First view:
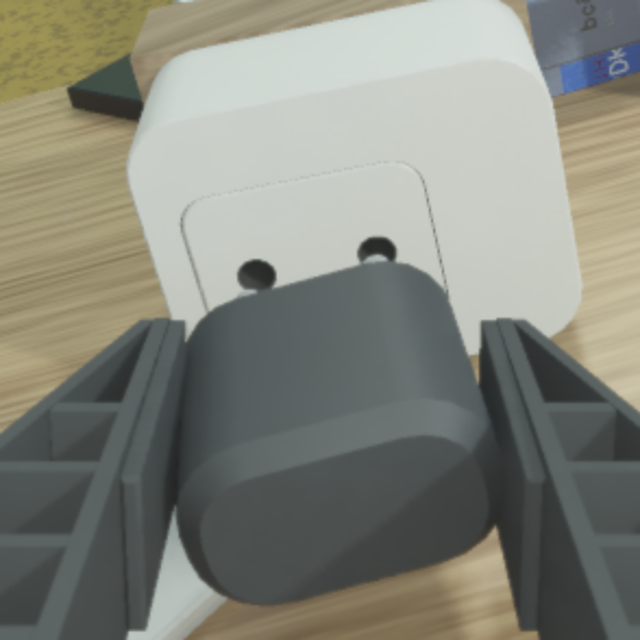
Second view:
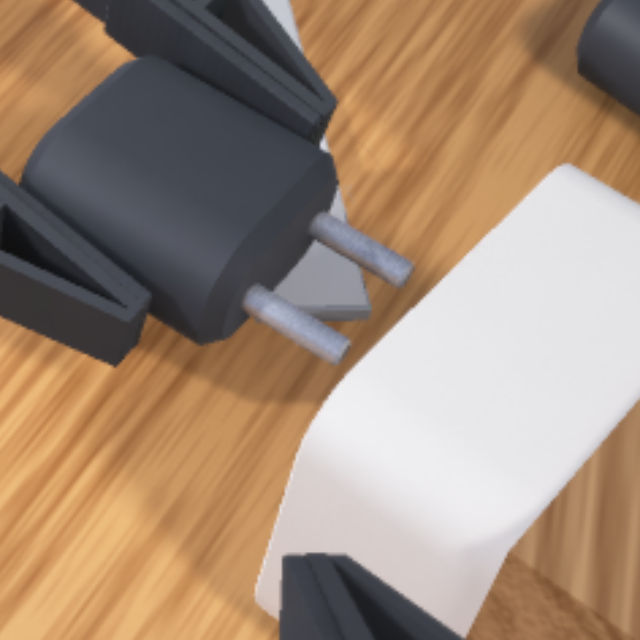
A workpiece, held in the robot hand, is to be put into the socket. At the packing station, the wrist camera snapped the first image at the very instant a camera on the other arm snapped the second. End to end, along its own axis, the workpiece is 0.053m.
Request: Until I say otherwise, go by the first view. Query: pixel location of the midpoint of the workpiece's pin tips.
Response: (312, 283)
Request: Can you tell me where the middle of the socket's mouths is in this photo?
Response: (316, 265)
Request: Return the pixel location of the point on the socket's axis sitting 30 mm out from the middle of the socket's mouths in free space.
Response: (314, 382)
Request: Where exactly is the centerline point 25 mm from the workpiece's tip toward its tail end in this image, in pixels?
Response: (325, 378)
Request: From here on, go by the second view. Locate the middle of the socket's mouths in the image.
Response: (435, 368)
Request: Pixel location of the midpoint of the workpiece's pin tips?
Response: (377, 314)
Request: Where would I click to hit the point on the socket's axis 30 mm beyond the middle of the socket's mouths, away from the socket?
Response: (264, 255)
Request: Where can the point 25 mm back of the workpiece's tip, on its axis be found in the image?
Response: (229, 227)
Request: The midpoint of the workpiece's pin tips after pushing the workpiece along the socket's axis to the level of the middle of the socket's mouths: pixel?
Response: (439, 356)
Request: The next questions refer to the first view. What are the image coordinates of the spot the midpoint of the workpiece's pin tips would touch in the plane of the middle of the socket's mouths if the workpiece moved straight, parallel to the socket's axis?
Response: (313, 247)
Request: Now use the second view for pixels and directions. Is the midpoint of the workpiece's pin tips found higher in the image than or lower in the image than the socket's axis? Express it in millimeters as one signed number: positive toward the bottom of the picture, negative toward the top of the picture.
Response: -1.9
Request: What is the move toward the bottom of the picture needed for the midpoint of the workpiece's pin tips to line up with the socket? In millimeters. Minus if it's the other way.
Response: +1.9
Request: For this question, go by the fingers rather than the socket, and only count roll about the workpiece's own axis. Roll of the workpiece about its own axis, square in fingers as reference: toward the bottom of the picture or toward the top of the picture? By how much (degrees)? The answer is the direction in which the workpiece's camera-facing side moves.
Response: 14.6° up
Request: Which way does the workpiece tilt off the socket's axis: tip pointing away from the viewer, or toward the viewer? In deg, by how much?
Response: 4.9° away
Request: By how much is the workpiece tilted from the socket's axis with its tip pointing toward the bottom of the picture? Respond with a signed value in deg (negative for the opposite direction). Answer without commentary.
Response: -2.7
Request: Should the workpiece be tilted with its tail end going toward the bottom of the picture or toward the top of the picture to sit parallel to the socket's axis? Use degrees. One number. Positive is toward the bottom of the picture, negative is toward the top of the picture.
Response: -2.7
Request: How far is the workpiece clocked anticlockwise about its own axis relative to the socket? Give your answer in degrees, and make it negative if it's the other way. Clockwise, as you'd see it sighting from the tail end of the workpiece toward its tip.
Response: +2.0
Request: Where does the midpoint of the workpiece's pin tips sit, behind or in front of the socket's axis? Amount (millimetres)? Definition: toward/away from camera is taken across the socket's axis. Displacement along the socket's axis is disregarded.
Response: 2.5 mm in front
